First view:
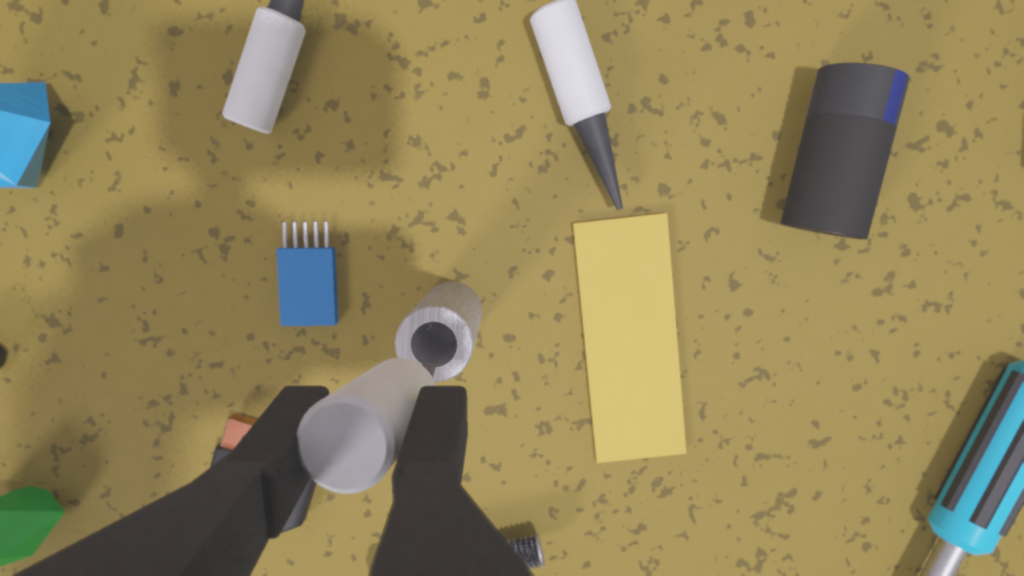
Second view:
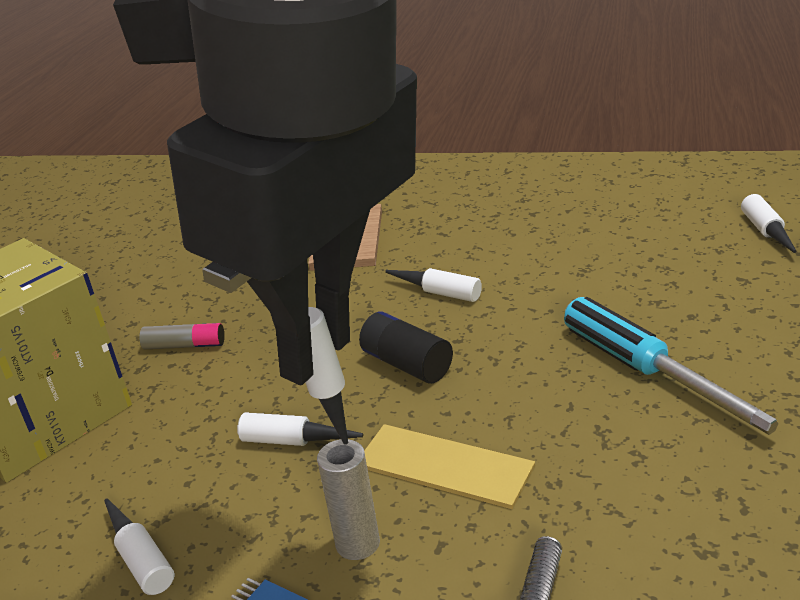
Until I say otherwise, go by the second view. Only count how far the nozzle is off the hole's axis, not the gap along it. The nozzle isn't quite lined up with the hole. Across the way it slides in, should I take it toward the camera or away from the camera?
away
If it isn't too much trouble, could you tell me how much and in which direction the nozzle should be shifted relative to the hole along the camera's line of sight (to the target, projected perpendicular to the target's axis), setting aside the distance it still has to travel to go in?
2.6 mm away from the camera
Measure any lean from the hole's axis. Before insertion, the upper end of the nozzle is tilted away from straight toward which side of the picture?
Left
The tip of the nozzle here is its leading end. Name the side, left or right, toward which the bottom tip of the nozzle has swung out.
right
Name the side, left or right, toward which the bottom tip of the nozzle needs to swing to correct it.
left
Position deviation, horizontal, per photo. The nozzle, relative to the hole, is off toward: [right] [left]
Right
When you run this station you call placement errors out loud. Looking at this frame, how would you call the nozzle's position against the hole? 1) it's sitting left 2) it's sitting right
2
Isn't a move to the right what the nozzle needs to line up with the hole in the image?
No
